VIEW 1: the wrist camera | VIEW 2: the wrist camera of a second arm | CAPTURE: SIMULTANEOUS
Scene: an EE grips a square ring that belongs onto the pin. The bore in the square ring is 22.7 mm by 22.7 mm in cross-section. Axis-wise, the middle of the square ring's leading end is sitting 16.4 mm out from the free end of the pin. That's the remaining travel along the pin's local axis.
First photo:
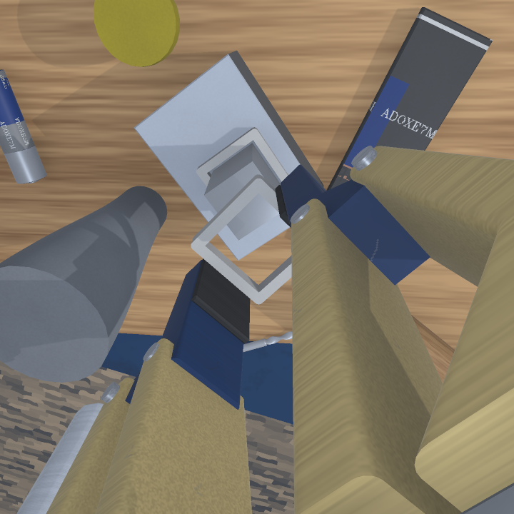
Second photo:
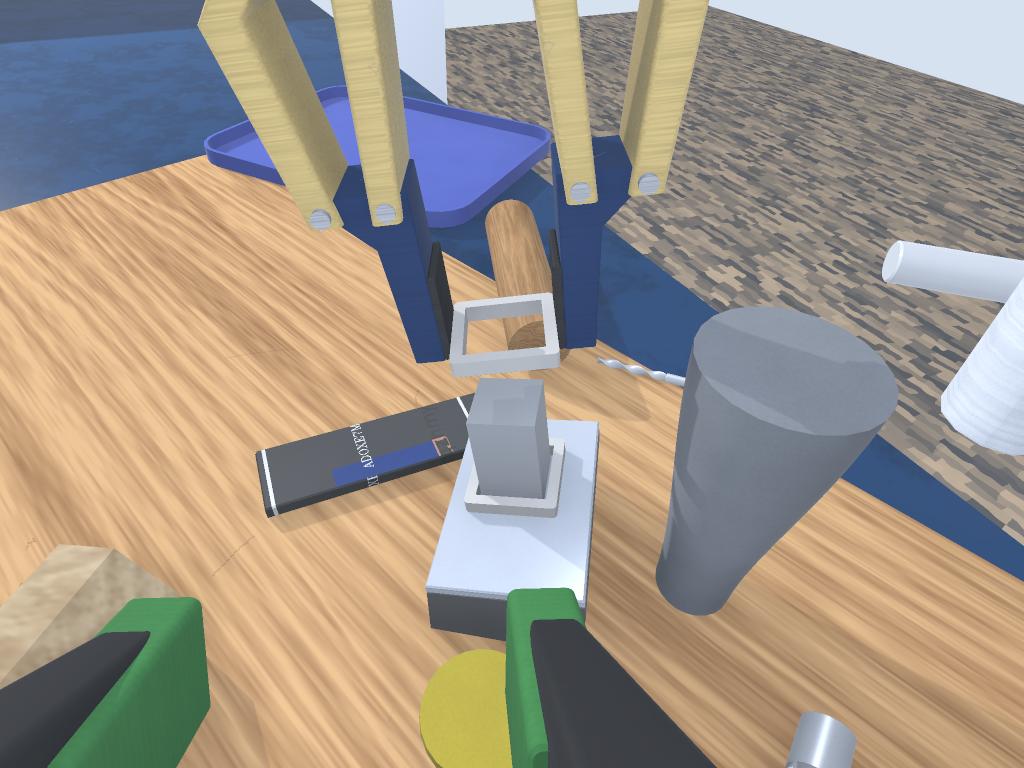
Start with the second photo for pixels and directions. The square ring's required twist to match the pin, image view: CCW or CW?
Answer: CW

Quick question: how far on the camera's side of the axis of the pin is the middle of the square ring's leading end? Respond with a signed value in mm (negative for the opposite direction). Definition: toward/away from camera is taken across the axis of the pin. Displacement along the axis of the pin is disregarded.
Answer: -7.6

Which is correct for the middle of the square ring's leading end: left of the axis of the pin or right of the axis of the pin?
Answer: Right

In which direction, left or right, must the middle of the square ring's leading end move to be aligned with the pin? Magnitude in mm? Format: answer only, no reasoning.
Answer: 2.5 mm left

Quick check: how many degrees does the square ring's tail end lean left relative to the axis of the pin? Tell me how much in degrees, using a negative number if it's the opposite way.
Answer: 0
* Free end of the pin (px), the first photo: [245, 202]
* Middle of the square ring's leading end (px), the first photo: [258, 239]
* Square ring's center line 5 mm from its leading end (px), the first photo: [258, 245]
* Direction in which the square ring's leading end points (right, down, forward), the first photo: [-0.02, -0.40, 0.92]
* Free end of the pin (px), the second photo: [505, 400]
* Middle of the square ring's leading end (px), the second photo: [505, 340]
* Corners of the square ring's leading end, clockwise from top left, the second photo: [457, 316], [553, 306], [561, 368], [452, 378]
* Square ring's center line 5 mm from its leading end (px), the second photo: [503, 326]
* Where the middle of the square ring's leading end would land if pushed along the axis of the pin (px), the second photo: [511, 382]
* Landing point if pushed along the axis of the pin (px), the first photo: [257, 221]

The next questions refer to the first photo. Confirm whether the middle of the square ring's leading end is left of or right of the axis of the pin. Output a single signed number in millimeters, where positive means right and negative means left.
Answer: 4.2

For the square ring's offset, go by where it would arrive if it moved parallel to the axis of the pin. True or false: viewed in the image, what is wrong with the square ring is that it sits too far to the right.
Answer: True
